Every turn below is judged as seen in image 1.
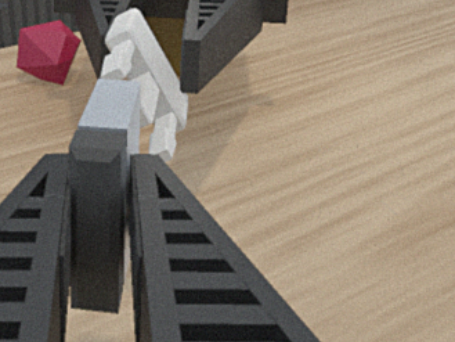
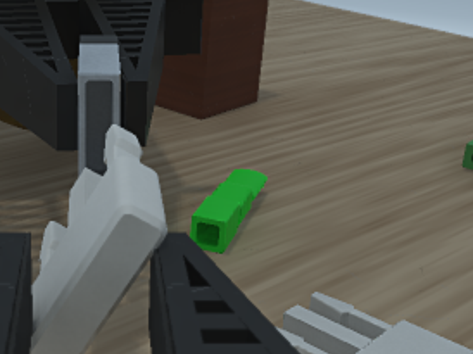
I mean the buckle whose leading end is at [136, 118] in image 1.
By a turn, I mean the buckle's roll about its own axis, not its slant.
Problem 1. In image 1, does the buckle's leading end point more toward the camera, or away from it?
toward
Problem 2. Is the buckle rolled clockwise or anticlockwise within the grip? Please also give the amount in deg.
30° anticlockwise
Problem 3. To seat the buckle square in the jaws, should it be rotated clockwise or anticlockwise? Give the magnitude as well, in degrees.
30° clockwise
